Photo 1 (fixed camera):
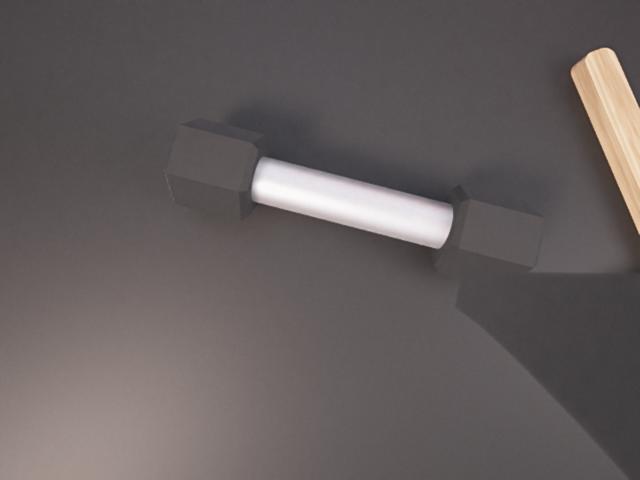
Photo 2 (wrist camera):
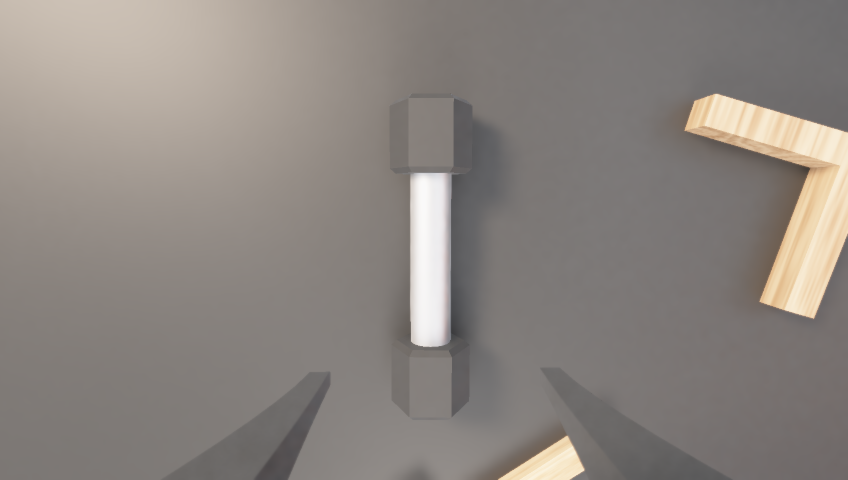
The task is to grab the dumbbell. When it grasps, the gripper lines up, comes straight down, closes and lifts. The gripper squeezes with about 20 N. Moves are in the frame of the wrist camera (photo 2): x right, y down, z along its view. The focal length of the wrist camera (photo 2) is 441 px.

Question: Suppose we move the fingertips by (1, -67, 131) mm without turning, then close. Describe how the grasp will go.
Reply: It swings in the fingers, since they grip too far from its center of mass.

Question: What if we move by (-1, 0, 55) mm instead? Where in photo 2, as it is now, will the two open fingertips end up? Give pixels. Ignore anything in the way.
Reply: (355, 337) and (502, 334)

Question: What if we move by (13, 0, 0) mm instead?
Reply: (372, 377) and (580, 373)

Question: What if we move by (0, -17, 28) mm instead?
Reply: (346, 308) and (518, 304)
